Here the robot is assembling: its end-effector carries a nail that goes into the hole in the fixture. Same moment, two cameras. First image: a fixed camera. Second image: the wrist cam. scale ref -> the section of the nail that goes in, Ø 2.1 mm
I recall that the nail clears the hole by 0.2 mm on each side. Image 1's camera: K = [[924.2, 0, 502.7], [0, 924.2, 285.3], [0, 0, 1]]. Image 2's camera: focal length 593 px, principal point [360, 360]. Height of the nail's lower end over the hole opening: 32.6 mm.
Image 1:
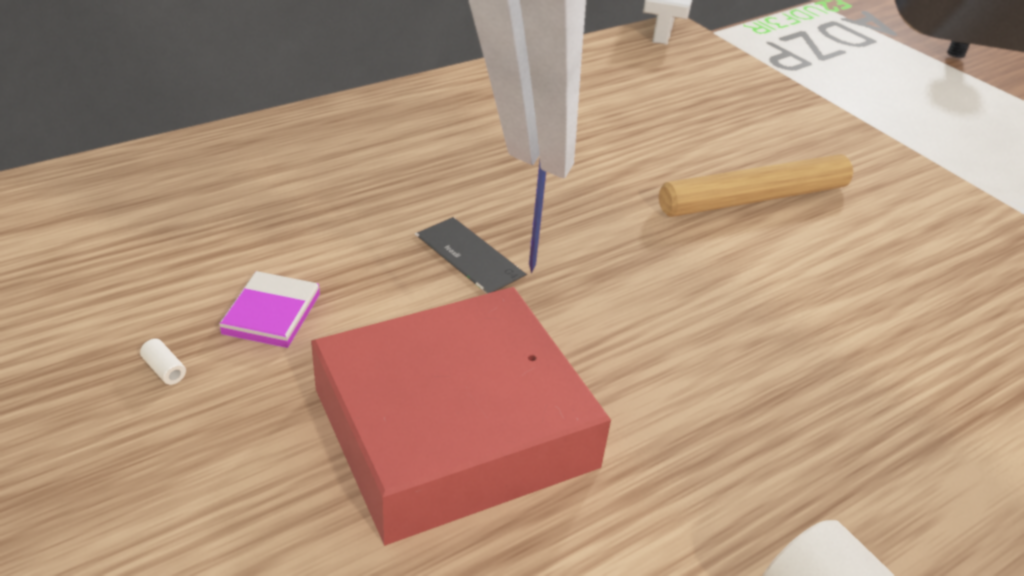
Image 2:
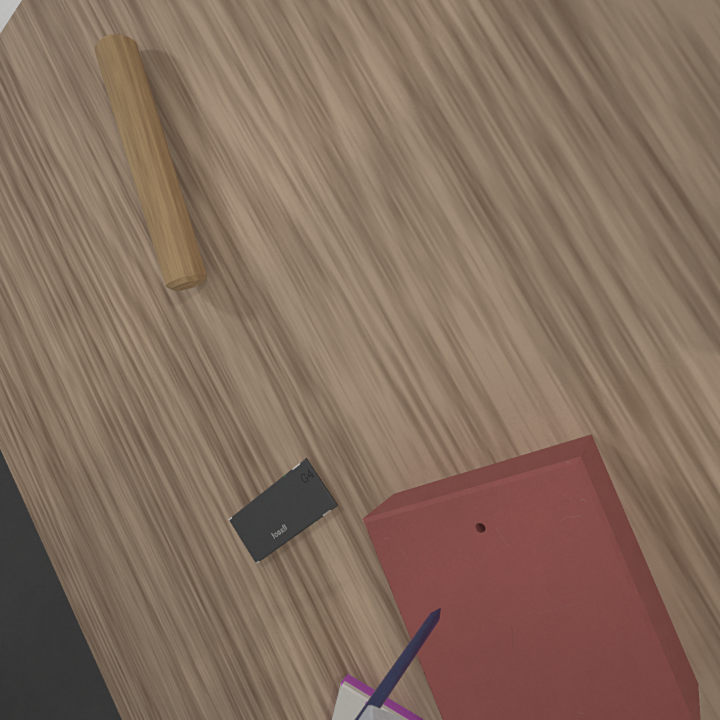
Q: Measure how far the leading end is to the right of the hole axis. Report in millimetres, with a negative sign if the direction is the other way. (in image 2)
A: 1.6

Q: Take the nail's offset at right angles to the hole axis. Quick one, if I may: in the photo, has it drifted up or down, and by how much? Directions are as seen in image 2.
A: Down, 3.0 mm

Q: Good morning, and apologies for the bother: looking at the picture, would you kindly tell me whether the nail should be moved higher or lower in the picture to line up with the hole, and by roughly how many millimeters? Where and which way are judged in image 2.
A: Higher, by 3.0 mm

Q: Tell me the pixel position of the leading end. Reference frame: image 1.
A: [531, 273]

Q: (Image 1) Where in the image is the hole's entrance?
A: [532, 357]

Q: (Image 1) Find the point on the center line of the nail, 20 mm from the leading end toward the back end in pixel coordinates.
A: [538, 211]

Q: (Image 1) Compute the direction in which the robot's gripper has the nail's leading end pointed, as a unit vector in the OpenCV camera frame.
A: [-0.06, 0.76, 0.64]

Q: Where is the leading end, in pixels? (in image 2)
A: [440, 608]

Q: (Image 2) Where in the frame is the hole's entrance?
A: [480, 528]

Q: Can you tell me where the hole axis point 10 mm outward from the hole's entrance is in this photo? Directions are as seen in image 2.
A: [467, 545]

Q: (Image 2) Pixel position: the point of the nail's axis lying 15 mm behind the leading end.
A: [409, 652]

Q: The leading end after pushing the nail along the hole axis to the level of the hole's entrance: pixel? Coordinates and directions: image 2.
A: [486, 541]

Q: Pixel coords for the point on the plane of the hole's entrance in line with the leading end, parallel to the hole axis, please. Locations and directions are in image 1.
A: [521, 361]
